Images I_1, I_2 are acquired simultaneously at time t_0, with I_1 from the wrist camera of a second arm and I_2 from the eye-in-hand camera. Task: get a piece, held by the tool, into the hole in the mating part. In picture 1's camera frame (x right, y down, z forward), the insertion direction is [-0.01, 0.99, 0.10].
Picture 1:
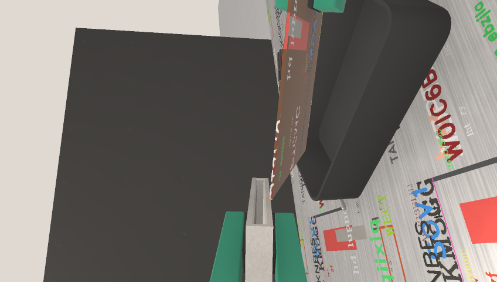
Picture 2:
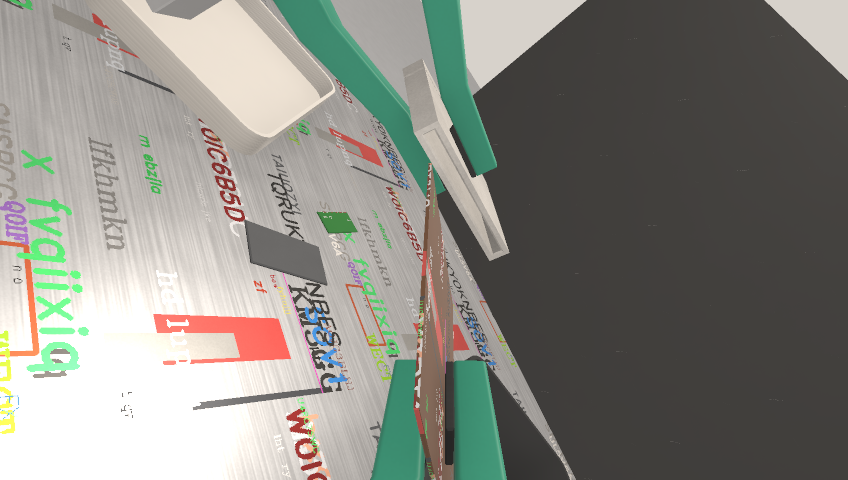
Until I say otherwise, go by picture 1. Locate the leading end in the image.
(291, 170)
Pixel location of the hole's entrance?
(259, 195)
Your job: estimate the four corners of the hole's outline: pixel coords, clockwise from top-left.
(256, 178), (263, 179), (265, 223), (254, 223)
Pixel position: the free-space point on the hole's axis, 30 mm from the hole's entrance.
(261, 116)
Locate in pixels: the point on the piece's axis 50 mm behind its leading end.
(306, 32)
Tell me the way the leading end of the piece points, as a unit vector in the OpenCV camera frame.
[-0.06, 0.95, 0.29]
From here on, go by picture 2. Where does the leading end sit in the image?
(441, 239)
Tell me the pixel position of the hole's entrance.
(467, 199)
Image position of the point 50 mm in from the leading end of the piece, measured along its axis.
(440, 356)
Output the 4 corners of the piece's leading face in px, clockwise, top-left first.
(429, 167), (432, 166), (452, 300), (449, 300)
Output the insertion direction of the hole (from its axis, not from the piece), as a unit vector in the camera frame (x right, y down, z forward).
[-0.11, -0.67, 0.73]
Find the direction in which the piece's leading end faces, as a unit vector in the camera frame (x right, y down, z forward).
[0.03, -0.56, 0.83]
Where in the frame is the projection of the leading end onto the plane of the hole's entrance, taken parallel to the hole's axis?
(437, 220)
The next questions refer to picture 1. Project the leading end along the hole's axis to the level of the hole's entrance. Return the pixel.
(290, 194)
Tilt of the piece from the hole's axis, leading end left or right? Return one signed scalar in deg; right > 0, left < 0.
-4
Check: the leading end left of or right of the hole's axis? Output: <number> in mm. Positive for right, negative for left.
11.7
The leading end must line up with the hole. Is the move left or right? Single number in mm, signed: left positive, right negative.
11.7
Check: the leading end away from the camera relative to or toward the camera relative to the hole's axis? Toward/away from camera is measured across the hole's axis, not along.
Away
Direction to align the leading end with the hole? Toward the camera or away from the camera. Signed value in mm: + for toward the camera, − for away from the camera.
3.6
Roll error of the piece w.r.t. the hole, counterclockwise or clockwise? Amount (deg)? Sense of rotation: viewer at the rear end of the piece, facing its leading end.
Clockwise, 18°
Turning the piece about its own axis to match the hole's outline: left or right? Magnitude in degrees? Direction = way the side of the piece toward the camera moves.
Right, 18°
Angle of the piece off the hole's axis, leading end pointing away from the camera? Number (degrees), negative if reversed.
11
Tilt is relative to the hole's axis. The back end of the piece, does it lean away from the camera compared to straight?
No
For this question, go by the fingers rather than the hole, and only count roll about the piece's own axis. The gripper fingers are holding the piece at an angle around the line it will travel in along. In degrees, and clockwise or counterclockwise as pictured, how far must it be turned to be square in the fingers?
8 degrees, clockwise
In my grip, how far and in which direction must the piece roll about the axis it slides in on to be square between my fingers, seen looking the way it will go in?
8° clockwise
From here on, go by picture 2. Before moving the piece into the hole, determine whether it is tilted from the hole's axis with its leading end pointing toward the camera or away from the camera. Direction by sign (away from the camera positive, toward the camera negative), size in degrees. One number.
10
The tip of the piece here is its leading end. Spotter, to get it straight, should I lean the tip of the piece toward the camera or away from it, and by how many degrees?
Toward the camera, 10°
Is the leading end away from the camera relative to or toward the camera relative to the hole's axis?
Away
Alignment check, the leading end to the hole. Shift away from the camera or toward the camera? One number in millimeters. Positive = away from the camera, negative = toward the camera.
-5.7
